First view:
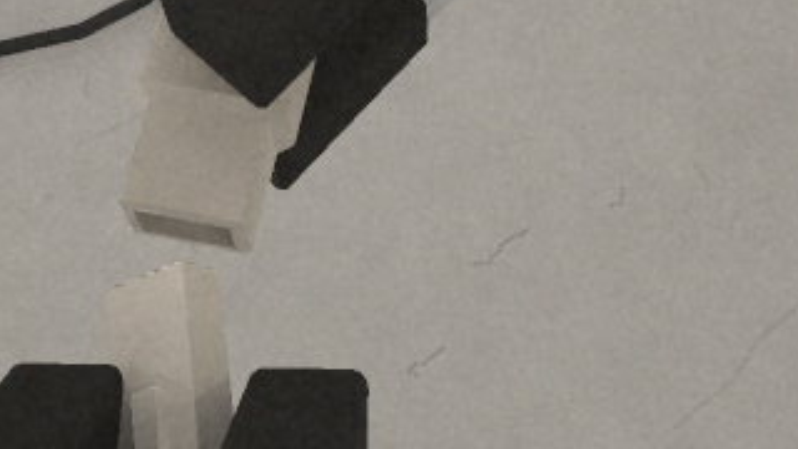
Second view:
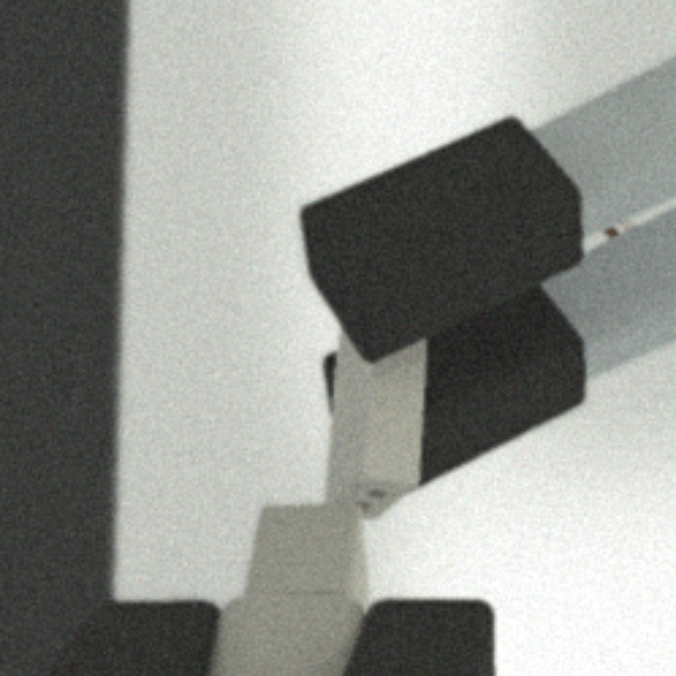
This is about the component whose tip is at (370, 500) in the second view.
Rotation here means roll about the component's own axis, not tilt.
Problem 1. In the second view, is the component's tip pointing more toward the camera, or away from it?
Toward

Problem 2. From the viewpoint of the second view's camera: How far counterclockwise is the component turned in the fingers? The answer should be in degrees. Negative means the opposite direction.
-31
